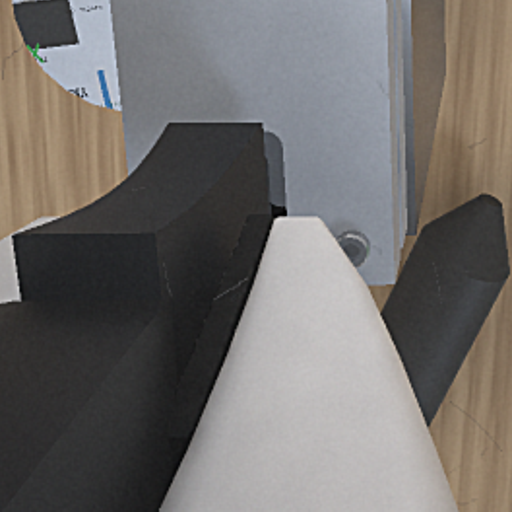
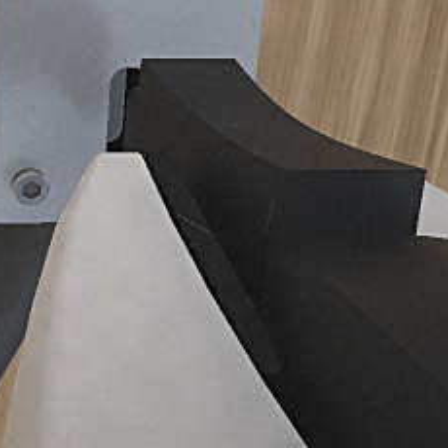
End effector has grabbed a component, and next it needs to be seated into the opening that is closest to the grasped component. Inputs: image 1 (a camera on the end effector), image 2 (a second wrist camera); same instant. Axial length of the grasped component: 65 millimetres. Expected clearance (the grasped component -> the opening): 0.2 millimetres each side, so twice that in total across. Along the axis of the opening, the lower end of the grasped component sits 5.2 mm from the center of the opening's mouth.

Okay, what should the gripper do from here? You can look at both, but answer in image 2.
It's lined up and straight, so slide it straight in.

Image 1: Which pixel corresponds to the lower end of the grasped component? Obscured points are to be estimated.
[253, 197]

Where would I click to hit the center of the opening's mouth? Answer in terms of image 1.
[266, 180]

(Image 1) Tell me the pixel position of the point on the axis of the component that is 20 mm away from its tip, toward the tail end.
[188, 282]

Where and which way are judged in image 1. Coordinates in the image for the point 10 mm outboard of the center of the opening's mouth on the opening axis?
[241, 213]

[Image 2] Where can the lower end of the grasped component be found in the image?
[141, 133]

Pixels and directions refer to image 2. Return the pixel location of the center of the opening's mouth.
[126, 116]

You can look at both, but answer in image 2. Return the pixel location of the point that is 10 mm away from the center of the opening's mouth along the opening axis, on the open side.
[158, 149]

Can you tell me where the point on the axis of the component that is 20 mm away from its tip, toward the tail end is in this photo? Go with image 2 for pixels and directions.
[224, 218]

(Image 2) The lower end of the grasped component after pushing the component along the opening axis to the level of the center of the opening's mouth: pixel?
[125, 116]

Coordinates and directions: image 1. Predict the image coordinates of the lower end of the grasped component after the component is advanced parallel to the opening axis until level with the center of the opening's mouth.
[265, 181]
